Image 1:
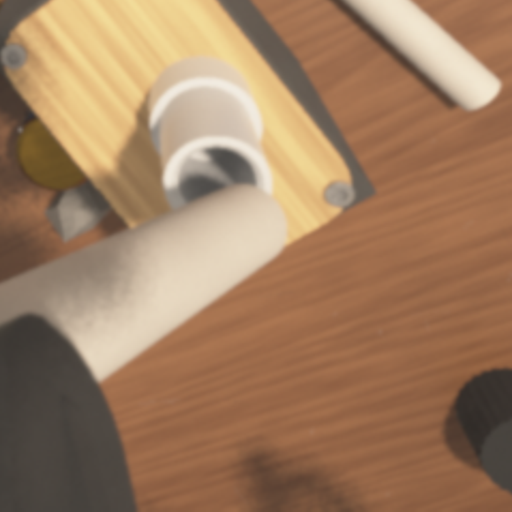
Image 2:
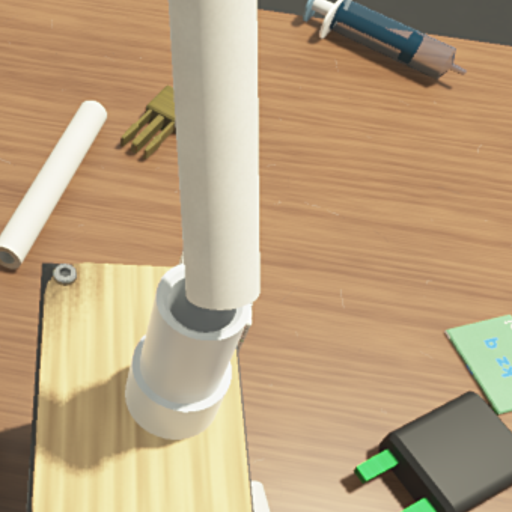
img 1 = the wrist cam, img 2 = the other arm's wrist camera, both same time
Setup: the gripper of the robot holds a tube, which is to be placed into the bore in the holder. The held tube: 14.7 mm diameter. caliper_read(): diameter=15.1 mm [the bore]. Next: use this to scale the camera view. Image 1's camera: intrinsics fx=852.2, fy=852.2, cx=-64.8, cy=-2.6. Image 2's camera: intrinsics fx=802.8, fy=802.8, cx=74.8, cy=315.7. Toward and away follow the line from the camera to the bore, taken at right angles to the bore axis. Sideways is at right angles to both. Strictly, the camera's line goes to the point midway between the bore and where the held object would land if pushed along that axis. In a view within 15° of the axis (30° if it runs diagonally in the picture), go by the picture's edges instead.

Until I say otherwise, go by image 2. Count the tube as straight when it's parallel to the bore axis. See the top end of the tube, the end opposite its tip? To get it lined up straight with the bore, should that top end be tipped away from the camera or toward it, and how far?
Toward the camera, 23.1 degrees.
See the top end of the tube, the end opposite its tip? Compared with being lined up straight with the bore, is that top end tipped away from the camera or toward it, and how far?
Away from the camera, 23.1 degrees.
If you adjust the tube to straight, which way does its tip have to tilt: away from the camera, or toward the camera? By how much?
Away from the camera, 23.1 degrees
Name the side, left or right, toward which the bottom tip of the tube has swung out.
right
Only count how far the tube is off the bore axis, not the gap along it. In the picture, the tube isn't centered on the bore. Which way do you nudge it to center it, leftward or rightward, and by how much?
Leftward, 3 mm
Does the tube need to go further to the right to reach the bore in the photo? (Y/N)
N
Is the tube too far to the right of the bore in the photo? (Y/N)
Y
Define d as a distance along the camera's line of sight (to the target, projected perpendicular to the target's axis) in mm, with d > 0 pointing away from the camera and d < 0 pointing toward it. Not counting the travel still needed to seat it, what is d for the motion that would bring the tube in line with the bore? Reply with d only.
4
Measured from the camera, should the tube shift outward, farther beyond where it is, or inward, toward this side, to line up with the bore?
Outward
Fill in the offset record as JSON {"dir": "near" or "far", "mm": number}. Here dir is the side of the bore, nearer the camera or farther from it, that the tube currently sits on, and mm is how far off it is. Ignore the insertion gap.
{"dir": "near", "mm": 4}
